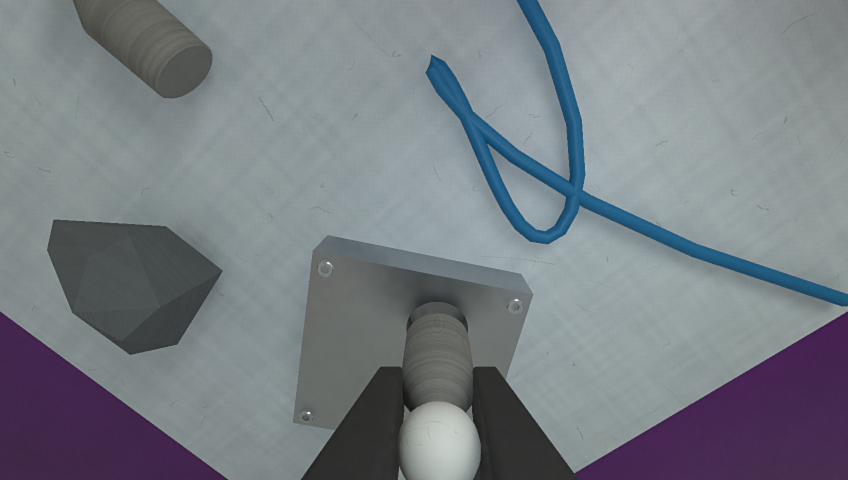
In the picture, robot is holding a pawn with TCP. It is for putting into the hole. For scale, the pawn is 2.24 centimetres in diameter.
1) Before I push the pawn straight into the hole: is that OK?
Yes. It's lined up and straight, so guide it straight in.

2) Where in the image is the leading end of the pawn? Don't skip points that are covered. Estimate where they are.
(437, 340)

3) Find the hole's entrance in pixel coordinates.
(437, 329)

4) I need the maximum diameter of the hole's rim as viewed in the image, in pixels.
62

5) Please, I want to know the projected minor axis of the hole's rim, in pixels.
54

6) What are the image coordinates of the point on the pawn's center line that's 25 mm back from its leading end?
(437, 388)

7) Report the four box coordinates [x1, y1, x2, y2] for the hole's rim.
[406, 301, 467, 356]

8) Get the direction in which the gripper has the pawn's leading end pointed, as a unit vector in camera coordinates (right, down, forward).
[0.03, -0.30, 0.95]

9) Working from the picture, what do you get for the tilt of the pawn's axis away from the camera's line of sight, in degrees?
33

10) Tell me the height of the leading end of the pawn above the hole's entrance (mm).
7

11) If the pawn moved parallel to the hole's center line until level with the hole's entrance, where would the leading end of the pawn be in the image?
(437, 329)
